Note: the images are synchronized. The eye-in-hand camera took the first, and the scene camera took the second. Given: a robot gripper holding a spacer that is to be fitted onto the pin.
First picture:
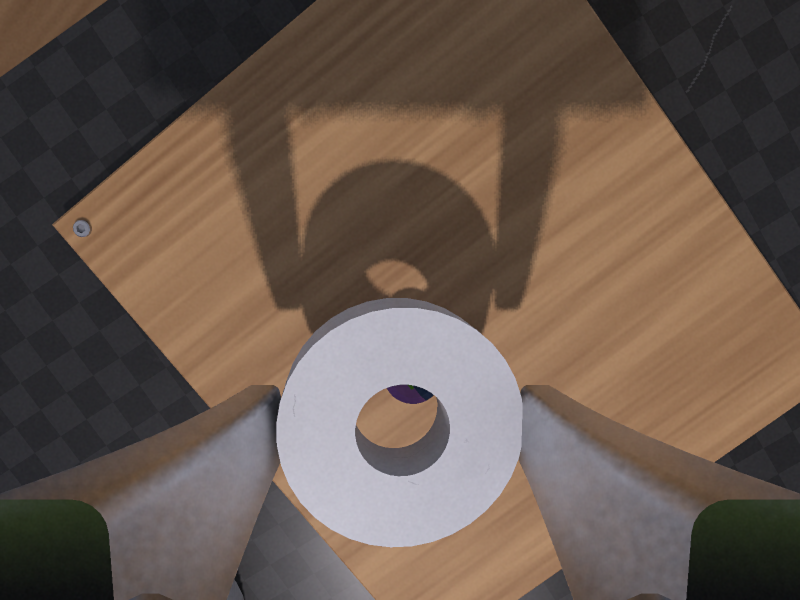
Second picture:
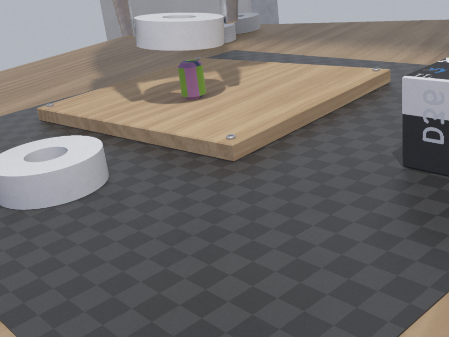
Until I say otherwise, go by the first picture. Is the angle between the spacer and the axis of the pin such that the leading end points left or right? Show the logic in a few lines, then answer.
Leading end at (395, 407)
10 mm back along its center line: (400, 424)
If it were straight, that would be at (394, 424)
The difference has a component of 5.9 px right
At about 5.49 px/mm, that's 5.9 / 5.49 = 1.1 mm
Its rear end leans asin(1.1 / 10) = 6° that way, so its leading end points left
So: left

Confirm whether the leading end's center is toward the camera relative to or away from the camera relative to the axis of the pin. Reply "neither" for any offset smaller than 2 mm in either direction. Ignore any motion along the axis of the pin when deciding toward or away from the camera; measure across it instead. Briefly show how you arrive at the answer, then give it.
The first picture: leading end at (395, 407), pin at (413, 378)
The second picture: leading end at (180, 44), pin at (189, 61)
Let g be the gap along the axis, d the offset away from the first picture's camera, and s the offset to the right in the first picture
s ≈ -3.8 mm
In the first picture it looks 5.5 mm out along the axis: 0.27 g + 0.96 d + 0.05 s = 5.5
In the second picture it looks 9.0 mm out along the axis: 0.98 g - 0.18 d + 0.02 s = 9.0
Solving: g = 9.8 mm, d = 3.2 mm
So: away

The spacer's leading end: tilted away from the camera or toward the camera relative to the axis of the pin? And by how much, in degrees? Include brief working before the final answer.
Leading end at (395, 407)
10 mm back along its center line: (400, 424)
If it were straight, that would be at (394, 424)
The difference has a component of 0.1 px toward the camera
At about 5.26 px/mm, that's 0.1 / 5.26 = 0.0 mm
Its rear end leans asin(0.0 / 10) = 0° that way
So: 0°

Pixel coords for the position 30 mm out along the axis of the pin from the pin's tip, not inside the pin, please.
(417, 426)

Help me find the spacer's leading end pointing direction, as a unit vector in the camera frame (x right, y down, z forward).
[-0.11, -0.14, 0.98]

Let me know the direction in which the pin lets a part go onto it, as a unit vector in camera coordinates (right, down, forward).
[0.00, -0.15, 0.99]

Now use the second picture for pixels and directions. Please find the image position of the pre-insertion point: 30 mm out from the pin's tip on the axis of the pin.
(181, 1)

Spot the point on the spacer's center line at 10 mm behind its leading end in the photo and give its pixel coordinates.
(179, 23)

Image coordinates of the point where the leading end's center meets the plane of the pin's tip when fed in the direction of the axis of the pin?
(183, 63)

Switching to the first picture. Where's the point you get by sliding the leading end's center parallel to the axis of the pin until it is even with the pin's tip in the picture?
(395, 393)

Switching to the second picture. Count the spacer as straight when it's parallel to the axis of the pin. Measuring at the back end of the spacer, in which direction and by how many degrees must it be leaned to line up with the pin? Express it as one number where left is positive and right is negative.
+6°

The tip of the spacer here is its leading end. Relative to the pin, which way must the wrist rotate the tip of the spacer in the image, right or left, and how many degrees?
Right, 6 degrees

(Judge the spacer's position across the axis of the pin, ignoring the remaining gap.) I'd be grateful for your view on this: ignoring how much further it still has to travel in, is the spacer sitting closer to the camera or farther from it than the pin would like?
closer

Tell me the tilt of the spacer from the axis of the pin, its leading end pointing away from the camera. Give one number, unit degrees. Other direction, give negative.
-1
